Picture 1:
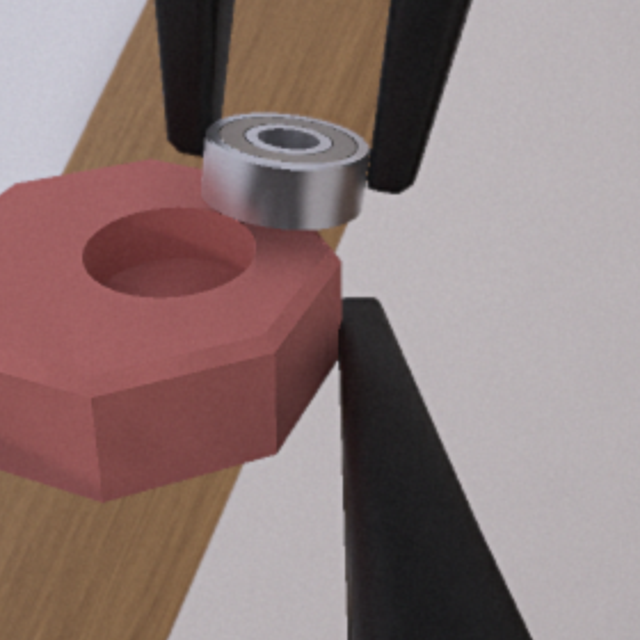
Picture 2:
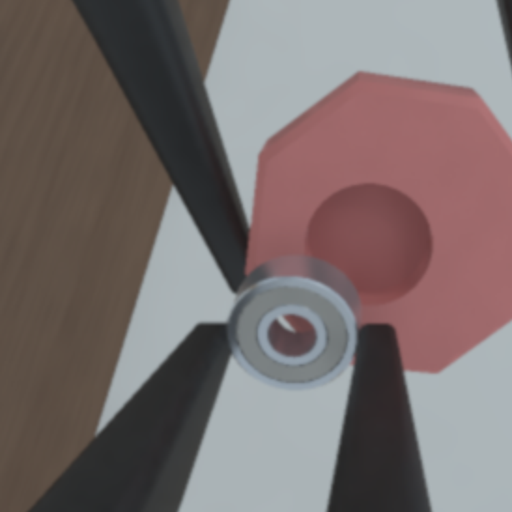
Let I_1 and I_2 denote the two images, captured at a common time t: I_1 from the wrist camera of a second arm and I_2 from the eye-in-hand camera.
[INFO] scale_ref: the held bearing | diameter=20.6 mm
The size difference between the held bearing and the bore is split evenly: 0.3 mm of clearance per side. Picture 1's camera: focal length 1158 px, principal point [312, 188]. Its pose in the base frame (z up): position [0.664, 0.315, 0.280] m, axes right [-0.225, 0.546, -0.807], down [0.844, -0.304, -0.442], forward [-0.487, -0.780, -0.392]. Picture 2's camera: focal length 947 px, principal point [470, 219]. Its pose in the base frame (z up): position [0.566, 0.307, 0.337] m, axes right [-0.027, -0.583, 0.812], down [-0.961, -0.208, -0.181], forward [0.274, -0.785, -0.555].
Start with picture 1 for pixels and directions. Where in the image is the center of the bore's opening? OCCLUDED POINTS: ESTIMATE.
[169, 249]
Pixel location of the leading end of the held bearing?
[281, 197]
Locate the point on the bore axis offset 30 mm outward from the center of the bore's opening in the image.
[154, 18]
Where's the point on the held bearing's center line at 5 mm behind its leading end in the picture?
[286, 160]
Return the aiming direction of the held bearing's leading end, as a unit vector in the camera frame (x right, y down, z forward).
[-0.11, 0.93, 0.36]
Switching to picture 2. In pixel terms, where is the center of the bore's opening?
[369, 245]
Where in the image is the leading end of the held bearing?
[299, 311]
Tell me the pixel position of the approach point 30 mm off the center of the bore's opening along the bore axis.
[370, 307]
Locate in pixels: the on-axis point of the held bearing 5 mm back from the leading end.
[294, 326]
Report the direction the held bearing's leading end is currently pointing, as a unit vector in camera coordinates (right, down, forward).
[-0.03, -0.40, 0.92]
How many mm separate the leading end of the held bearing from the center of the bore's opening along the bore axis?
3.6 mm
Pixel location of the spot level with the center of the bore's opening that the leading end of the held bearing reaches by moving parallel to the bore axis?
[300, 304]
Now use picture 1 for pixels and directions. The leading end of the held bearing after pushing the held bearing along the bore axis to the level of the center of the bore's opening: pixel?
[282, 221]
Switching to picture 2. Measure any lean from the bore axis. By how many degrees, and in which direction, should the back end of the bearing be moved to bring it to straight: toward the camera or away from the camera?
9°, toward the camera
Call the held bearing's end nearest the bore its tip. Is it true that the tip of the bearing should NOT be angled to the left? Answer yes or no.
no
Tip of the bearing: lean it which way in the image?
Left
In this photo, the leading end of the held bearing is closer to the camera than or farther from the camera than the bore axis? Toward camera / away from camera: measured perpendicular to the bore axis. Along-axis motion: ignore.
Farther
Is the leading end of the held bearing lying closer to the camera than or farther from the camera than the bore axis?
Farther
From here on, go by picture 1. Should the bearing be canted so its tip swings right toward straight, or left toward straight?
Right
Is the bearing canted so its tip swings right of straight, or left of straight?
Left
